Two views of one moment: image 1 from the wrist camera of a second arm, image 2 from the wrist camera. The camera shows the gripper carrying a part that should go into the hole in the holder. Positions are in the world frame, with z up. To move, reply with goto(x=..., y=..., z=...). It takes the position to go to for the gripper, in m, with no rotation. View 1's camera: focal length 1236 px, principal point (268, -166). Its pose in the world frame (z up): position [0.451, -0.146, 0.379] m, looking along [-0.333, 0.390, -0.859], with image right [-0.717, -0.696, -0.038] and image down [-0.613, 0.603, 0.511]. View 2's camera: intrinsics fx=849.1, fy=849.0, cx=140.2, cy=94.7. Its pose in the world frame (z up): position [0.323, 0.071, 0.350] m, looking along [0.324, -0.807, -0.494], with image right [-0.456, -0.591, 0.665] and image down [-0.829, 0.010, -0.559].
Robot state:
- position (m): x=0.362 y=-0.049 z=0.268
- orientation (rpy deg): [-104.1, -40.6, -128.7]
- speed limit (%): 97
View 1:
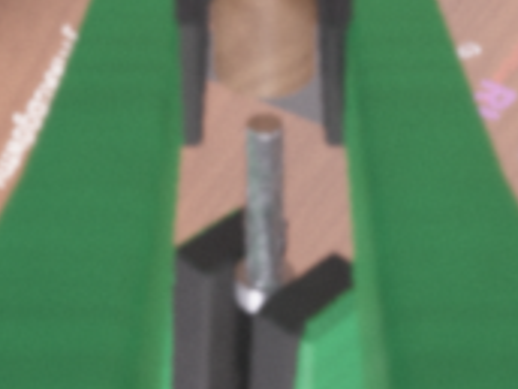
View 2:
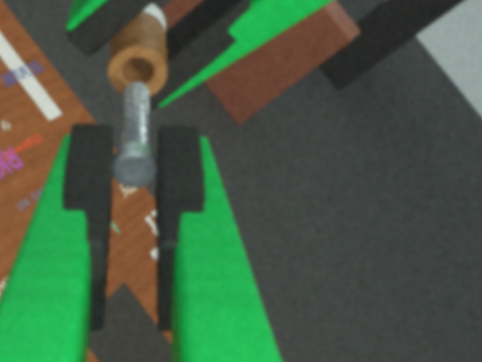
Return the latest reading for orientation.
[-104.1, -40.6, -128.7]
